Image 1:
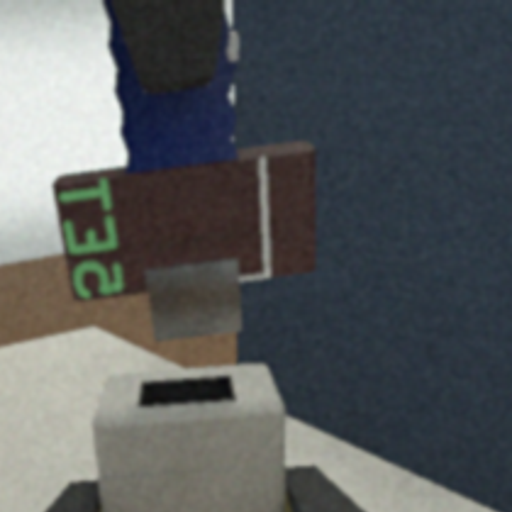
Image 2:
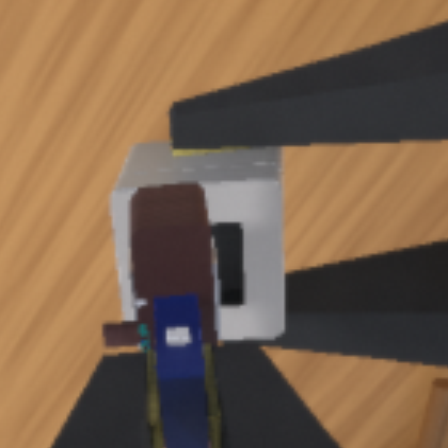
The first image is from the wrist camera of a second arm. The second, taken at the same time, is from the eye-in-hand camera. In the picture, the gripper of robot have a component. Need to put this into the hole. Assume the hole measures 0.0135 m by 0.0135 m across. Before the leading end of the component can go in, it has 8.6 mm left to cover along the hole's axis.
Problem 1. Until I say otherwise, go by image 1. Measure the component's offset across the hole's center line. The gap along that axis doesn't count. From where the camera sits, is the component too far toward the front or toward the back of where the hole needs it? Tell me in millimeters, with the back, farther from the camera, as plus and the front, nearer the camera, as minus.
+2.9 mm
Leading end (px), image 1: [196, 323]
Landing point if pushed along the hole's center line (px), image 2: [179, 255]
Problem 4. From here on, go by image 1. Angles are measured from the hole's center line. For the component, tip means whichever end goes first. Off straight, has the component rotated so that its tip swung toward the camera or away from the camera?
Away from the camera
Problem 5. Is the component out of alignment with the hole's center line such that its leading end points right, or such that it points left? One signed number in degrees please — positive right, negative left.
3
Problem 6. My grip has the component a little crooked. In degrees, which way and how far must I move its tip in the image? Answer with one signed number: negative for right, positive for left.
3°
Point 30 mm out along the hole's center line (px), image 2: [183, 357]
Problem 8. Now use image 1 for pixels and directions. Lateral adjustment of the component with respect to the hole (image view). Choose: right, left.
Left
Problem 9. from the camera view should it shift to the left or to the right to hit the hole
to the left
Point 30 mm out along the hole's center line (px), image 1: [170, 150]
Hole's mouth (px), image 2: [199, 266]
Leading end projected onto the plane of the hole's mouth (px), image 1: [200, 384]
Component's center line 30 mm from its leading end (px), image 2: [182, 384]
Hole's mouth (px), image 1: [186, 390]
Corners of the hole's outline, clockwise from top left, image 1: [141, 381], [230, 375], [236, 400], [137, 407]
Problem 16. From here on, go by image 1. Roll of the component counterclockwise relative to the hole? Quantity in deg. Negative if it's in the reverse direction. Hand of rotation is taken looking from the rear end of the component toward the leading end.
0
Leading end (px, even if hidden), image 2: [174, 277]
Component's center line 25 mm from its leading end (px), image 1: [176, 117]
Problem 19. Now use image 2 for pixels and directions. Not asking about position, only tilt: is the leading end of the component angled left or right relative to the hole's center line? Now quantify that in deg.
Left, 7 degrees
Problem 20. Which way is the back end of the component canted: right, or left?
It's canted right.
